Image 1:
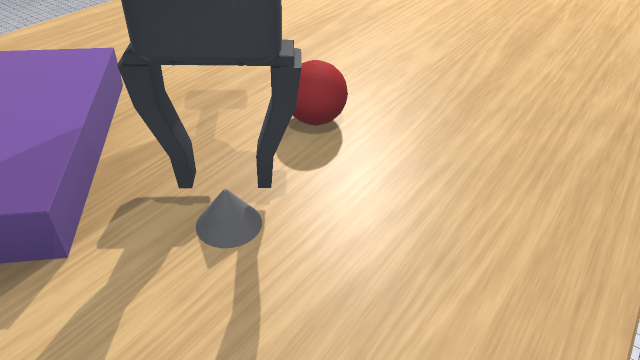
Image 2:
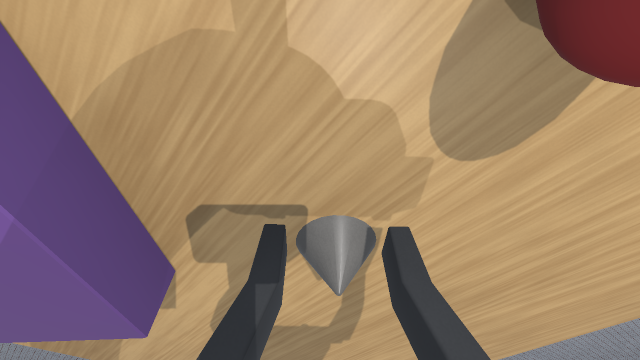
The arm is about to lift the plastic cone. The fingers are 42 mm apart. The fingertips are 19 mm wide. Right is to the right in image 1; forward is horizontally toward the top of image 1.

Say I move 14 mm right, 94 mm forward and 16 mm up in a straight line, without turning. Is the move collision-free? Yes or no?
No
